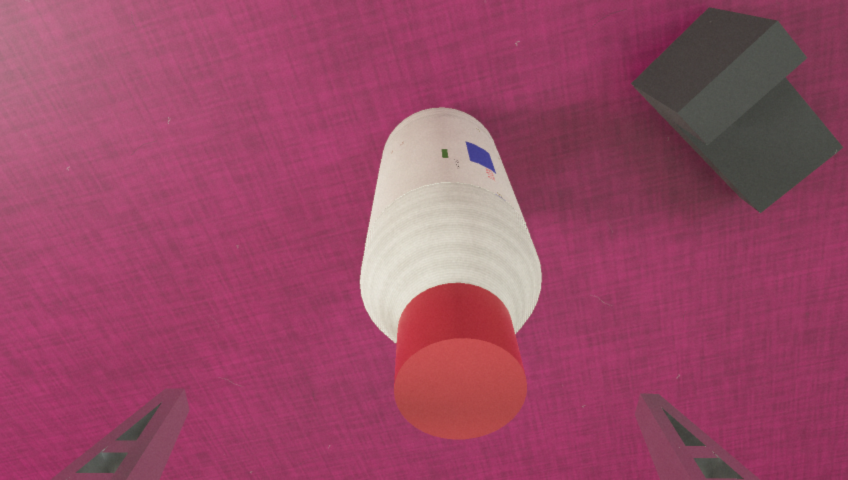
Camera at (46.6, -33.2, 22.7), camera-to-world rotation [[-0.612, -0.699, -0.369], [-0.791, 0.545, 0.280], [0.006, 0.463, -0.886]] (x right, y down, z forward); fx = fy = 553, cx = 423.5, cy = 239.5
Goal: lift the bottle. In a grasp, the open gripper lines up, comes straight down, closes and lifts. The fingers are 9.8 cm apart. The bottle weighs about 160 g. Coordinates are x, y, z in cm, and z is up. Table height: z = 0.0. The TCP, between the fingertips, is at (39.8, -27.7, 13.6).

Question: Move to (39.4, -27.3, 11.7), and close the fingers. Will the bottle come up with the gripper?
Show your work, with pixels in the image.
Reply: Open fingertips: (217, 363) and (603, 367)
Their height above the table: 11.7 cm
Way in: clear.
The fingers overlap it by 2.2 cm from their tips.
They meet a corner or a slope.
That's too steep for friction to hold.
Answer: No.
